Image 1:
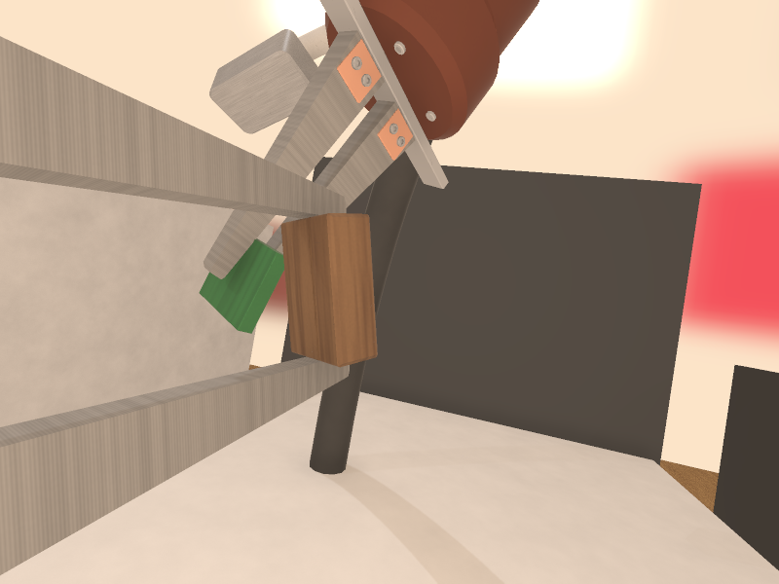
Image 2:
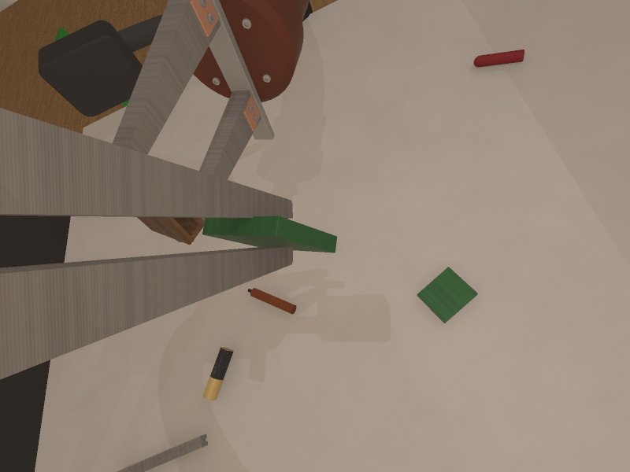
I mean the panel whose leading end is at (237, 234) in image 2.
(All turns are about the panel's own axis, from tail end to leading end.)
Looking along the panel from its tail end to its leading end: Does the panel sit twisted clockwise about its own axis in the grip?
Yes
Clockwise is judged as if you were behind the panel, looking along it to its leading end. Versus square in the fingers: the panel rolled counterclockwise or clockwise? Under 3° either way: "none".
Clockwise
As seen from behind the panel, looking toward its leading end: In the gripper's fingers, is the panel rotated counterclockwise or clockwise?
Clockwise
